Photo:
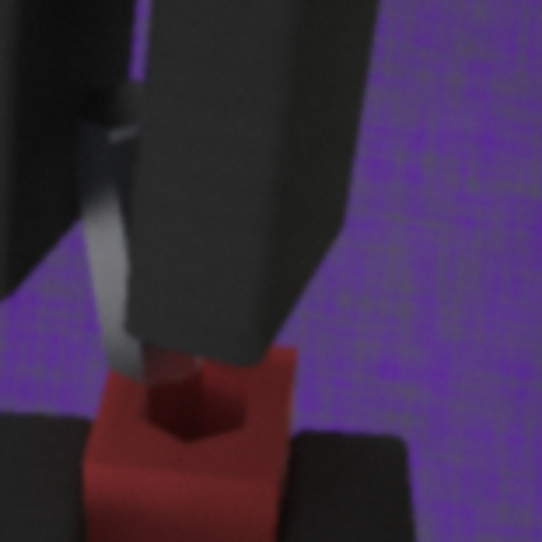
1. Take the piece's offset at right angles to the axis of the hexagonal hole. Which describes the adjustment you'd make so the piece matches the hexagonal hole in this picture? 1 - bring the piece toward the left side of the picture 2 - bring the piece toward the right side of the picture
2
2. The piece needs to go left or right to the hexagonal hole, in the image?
Right
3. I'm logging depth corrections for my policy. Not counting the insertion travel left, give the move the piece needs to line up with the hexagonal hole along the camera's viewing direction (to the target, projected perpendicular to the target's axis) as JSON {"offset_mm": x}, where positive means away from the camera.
{"offset_mm": -1.9}
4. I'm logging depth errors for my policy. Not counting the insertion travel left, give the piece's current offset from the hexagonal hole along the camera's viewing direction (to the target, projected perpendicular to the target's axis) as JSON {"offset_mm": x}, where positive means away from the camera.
{"offset_mm": 1.9}
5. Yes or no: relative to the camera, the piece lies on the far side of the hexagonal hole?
Yes
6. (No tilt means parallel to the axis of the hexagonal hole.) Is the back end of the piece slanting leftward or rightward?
It slants leftward.
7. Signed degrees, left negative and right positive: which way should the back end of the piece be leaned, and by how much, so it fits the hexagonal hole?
+7.0°
